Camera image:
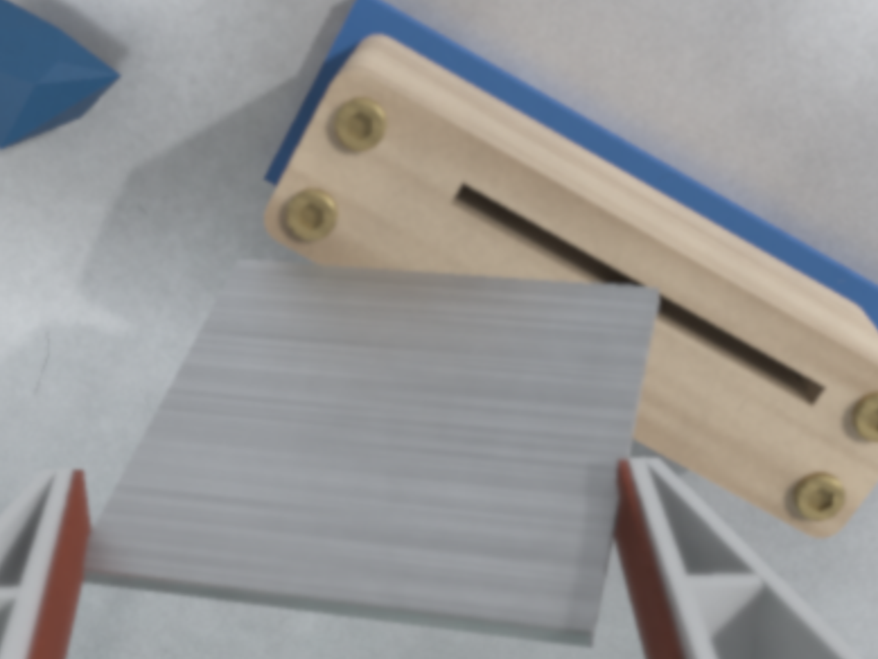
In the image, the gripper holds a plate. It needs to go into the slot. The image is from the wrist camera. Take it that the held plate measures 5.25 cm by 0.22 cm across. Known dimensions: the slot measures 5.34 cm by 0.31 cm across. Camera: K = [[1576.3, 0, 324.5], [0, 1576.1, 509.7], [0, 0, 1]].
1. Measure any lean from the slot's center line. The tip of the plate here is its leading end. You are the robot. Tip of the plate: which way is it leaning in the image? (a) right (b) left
a
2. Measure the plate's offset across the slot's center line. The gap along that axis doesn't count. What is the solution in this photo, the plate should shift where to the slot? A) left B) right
B
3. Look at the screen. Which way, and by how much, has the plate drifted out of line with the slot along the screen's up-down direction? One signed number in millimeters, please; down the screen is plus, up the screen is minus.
-3.3 mm
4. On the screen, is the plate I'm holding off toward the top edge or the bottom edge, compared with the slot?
top
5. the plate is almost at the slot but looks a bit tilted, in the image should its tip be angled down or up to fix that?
its tip should be angled down.
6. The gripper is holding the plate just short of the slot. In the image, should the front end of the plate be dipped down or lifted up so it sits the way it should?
down
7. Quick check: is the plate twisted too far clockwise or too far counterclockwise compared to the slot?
counterclockwise
